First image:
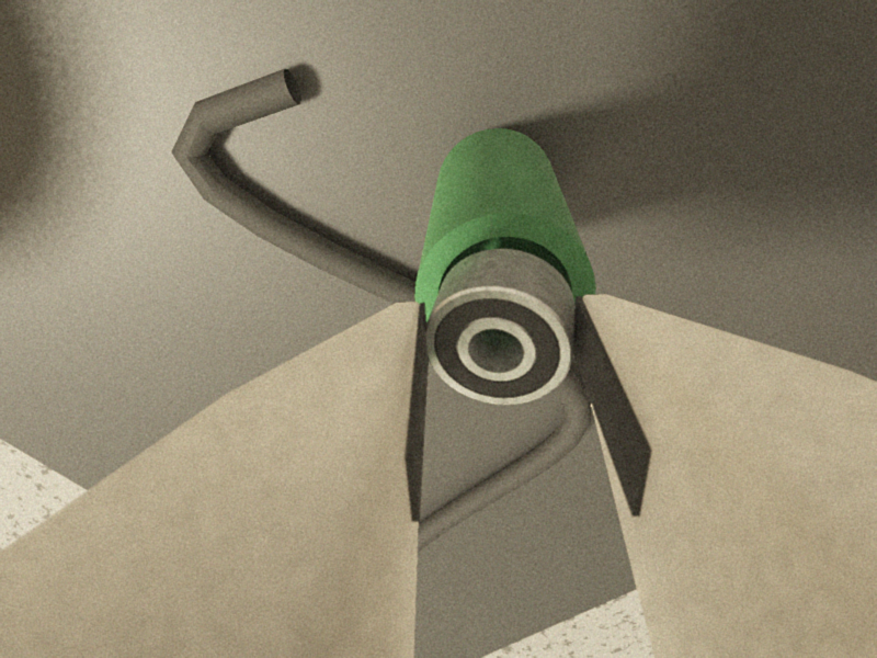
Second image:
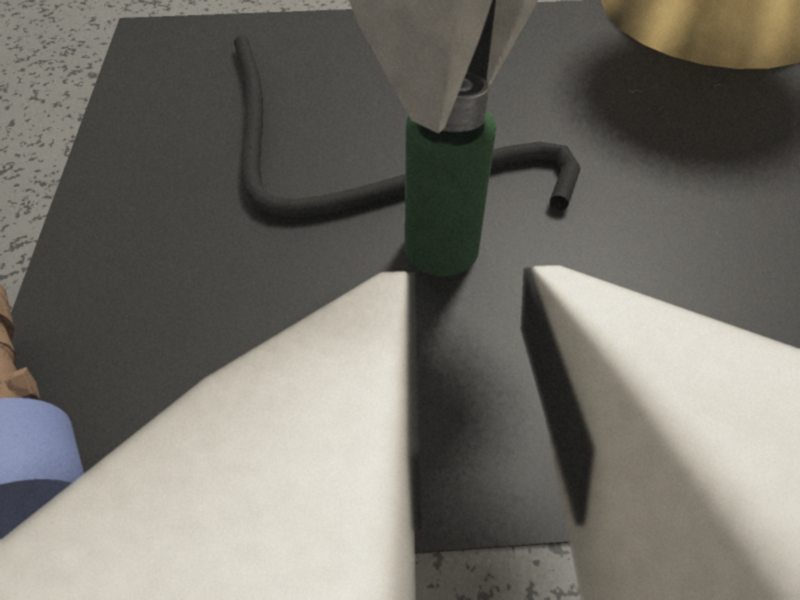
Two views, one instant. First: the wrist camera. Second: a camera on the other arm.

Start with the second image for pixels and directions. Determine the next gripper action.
Tilt the held ball bearing's tail end 10.7° toward the camera, pivoting on its leading end. Then push it straight in.
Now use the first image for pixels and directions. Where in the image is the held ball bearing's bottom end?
(505, 309)
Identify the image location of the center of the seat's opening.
(504, 299)
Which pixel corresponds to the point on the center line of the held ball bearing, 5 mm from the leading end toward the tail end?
(500, 331)
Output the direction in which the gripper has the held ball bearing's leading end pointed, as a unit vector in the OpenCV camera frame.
[0.22, -0.59, 0.78]
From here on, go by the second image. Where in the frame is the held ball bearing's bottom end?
(451, 116)
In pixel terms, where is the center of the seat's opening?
(450, 124)
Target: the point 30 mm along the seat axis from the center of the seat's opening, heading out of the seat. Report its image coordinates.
(458, 20)
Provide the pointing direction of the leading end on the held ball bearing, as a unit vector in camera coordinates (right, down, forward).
[-0.02, 0.75, 0.66]
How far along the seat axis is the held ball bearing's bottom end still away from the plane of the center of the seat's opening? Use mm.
2.8 mm
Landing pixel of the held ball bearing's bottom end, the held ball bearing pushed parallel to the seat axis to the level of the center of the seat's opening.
(450, 124)
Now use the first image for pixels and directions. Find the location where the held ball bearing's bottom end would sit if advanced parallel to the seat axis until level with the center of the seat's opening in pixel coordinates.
(504, 299)
